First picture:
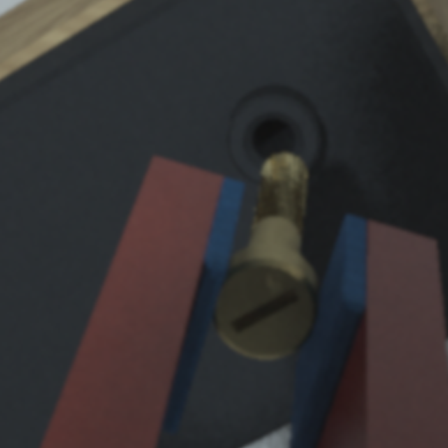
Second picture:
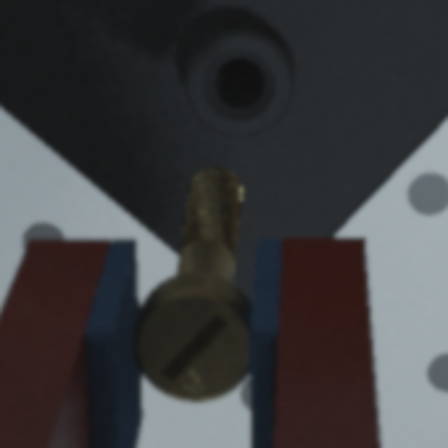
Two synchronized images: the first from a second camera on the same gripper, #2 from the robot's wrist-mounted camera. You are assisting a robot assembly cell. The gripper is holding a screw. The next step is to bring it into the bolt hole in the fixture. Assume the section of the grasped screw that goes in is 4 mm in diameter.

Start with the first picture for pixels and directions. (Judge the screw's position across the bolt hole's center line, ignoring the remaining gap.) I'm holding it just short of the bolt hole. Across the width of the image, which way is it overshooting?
To the right.

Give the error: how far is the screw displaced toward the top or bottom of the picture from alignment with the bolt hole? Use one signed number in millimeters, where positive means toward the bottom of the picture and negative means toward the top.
-2.2 mm

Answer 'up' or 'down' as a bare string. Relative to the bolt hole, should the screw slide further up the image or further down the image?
down

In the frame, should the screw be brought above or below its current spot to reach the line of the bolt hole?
Below

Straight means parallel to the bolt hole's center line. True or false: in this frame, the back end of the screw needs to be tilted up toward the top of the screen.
True

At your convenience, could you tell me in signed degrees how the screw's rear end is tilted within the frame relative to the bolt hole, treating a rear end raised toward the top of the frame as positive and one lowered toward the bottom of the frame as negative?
-2°
